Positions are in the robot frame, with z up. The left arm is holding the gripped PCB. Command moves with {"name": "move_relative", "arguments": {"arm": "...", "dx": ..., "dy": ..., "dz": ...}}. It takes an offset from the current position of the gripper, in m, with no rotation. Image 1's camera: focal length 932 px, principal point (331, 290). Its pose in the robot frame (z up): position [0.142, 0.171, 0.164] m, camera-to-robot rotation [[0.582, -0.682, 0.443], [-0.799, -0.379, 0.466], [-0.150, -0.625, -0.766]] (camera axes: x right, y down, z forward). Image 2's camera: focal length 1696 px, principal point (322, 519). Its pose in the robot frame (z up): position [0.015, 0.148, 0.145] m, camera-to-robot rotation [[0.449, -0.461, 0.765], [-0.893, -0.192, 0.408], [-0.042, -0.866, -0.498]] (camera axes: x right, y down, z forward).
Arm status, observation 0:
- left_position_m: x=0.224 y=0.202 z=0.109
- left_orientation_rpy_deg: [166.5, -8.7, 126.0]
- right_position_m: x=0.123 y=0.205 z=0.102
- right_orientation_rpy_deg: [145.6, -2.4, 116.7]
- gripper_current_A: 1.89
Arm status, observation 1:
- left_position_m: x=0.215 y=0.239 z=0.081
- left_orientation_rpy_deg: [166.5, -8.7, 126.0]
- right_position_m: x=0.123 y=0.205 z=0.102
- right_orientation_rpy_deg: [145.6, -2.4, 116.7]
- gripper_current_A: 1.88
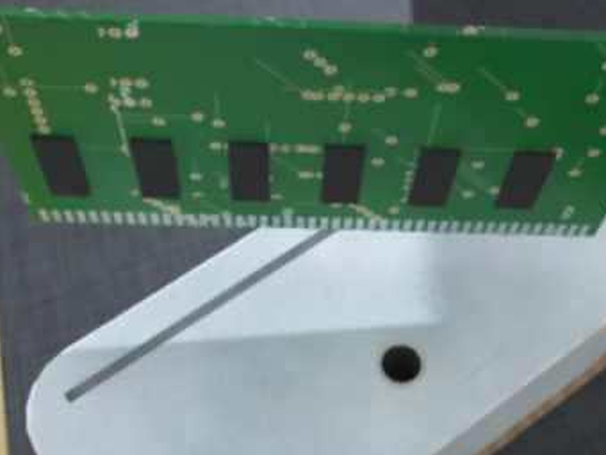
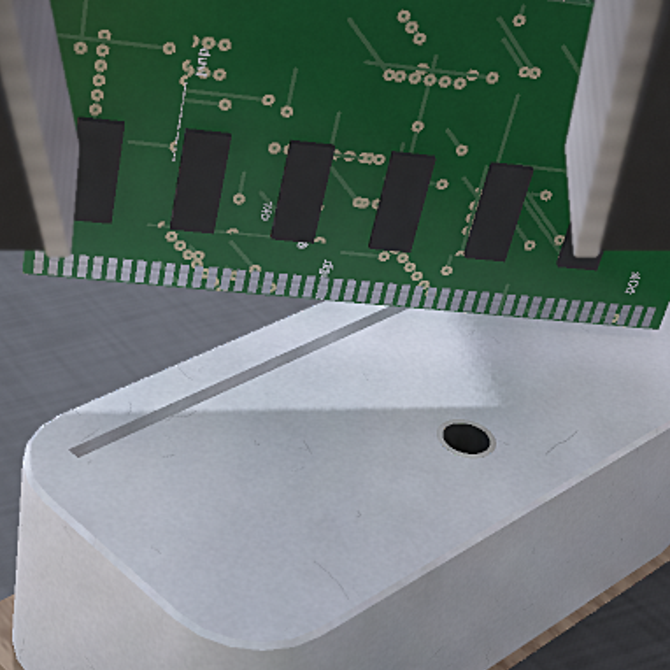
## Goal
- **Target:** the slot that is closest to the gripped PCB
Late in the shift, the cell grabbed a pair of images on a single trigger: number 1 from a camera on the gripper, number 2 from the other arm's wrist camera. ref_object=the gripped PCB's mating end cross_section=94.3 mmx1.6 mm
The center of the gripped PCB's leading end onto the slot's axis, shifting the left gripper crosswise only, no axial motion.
{"name": "move_relative", "arguments": {"arm": "left", "dx": -0.002, "dy": 0.002, "dz": 0.000}}

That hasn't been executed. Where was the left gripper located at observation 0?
x=0.224 y=0.202 z=0.109

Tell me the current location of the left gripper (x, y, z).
x=0.215 y=0.239 z=0.081

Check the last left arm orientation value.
[166.5, -8.7, 126.0]
